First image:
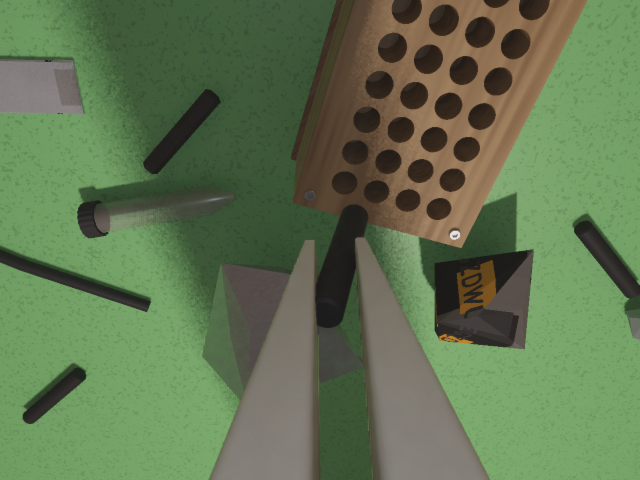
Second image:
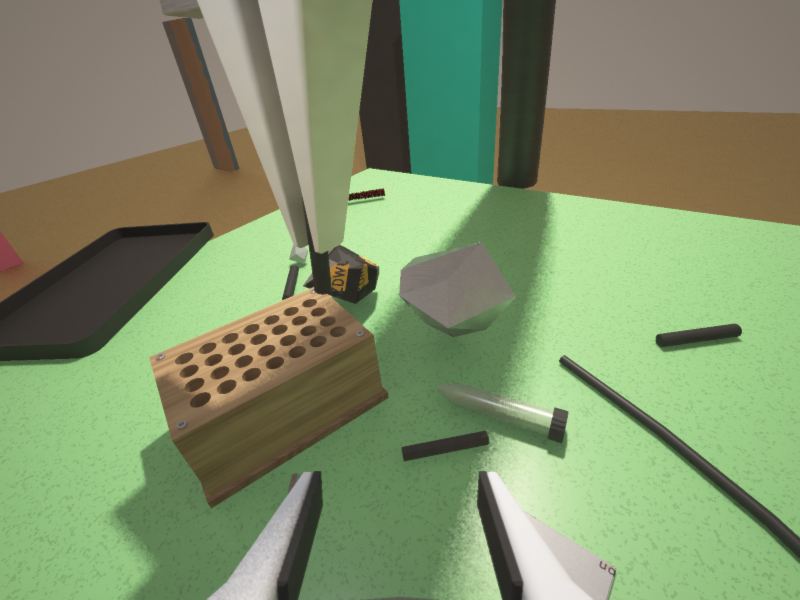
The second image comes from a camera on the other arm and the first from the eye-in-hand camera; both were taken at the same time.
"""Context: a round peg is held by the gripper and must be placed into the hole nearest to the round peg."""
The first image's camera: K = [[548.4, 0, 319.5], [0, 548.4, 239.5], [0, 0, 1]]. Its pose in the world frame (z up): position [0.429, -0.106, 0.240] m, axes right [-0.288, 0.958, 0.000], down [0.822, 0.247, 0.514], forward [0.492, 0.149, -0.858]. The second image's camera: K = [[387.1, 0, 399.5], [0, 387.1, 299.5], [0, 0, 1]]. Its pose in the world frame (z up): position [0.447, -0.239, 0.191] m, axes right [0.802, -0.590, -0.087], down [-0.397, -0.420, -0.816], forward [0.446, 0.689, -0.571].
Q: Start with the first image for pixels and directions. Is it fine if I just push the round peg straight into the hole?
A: Not yet. Tilt the round peg's tail end 11° to the right and 3° further from the camera, pivoting on its tip. Move the round peg 0.0024 m to the left and 0.0014 m further from the camera. Then guide it straight in.
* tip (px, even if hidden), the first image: (354,215)
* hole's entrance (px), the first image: (344,183)
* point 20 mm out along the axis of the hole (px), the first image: (346,207)
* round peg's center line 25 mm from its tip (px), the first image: (343,253)
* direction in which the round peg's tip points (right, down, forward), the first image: [0.19, -0.48, 0.86]
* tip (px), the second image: (323,290)
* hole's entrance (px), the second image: (338,331)
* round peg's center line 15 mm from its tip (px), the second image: (320,267)
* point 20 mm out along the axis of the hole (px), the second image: (331,303)
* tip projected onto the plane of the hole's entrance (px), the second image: (333,331)
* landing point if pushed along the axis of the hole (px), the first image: (350,179)
